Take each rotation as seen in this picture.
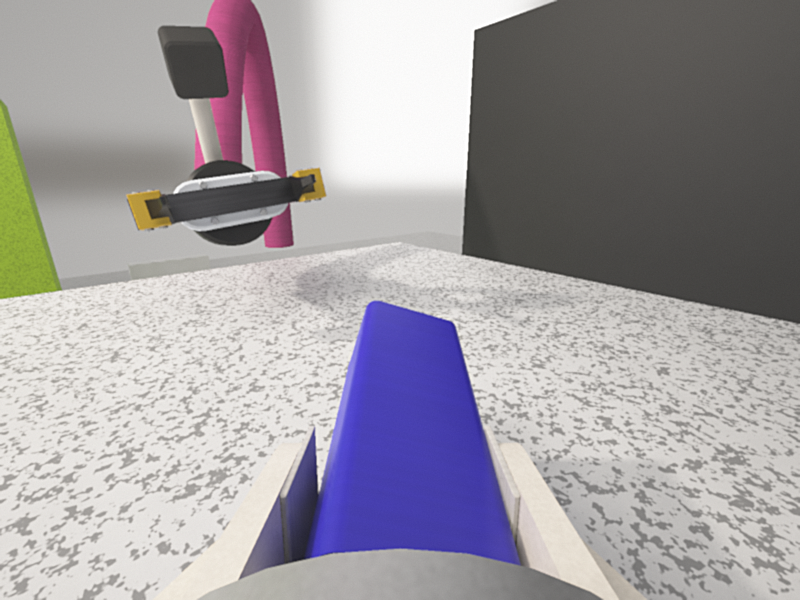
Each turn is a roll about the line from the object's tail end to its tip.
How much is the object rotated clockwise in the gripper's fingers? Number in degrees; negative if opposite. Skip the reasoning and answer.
+17
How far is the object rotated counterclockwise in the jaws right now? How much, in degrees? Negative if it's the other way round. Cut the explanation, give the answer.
-17
